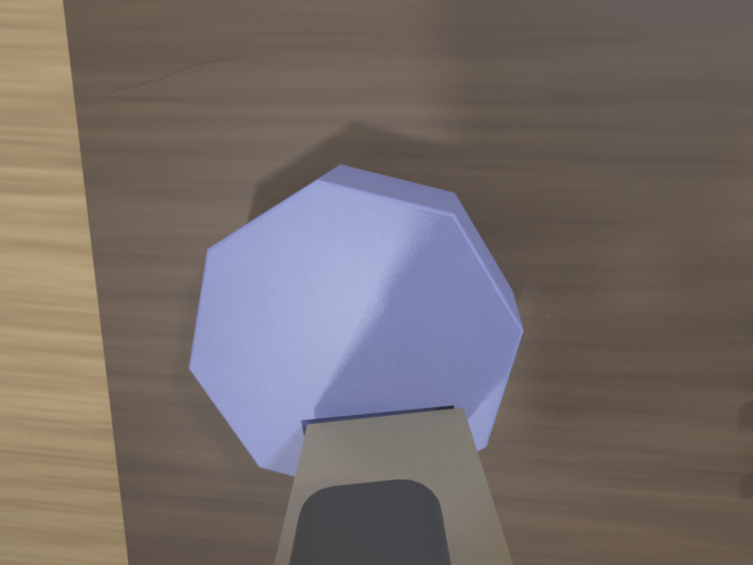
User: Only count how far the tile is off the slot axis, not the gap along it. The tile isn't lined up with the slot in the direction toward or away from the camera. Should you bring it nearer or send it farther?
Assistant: Farther
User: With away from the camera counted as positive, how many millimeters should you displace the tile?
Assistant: 1.2 mm
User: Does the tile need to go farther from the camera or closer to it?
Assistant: Farther from the camera, by 1.2 mm.
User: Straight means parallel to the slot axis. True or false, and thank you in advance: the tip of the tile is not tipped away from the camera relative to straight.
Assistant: False
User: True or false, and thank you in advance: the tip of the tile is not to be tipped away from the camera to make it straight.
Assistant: True
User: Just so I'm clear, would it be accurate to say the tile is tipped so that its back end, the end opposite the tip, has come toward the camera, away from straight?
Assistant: Yes
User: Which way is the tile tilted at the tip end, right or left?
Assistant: Left
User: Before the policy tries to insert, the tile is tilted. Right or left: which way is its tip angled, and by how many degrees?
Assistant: Left, 6 degrees
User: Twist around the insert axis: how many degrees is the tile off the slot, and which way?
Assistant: 3°, clockwise
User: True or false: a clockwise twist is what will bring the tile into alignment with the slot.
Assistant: False
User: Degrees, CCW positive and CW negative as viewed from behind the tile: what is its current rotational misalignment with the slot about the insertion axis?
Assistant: -3°
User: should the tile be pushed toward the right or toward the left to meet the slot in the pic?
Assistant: toward the left
